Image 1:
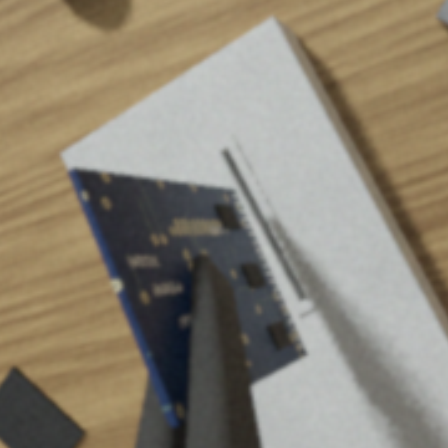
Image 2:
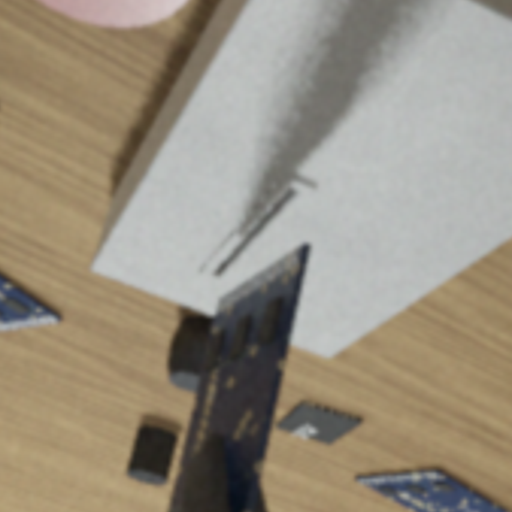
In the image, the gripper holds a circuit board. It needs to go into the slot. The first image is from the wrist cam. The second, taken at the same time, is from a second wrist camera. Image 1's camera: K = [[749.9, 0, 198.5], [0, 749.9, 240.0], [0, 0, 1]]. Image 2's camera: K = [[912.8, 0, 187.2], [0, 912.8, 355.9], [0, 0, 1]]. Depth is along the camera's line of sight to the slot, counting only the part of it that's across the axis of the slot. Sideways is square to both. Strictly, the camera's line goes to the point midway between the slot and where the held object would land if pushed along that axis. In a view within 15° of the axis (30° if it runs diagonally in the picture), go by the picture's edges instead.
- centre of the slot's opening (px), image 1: [263, 225]
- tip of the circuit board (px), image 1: [268, 271]
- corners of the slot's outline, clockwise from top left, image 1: [220, 152], [227, 148], [307, 299], [300, 302]
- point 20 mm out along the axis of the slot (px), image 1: [242, 234]
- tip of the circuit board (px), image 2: [260, 273]
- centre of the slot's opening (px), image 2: [251, 237]
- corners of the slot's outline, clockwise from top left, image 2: [289, 188], [298, 192], [219, 277], [212, 274]
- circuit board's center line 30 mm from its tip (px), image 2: [227, 416]
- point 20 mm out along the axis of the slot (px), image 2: [232, 318]
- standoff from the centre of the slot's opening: 1.38 cm
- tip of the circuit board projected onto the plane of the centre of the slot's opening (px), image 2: [273, 216]
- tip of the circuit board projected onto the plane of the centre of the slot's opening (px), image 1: [281, 263]
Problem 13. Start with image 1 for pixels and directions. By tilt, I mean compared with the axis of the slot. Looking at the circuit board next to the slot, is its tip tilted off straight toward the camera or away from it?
Its tip is tilted off toward the camera.
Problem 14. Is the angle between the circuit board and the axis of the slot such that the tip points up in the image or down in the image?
down
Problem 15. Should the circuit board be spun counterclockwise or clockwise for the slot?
Counterclockwise
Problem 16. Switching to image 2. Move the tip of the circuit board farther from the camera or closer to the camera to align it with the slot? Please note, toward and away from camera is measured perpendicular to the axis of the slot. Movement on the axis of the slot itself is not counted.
farther
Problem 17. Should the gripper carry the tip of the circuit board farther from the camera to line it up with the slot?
yes
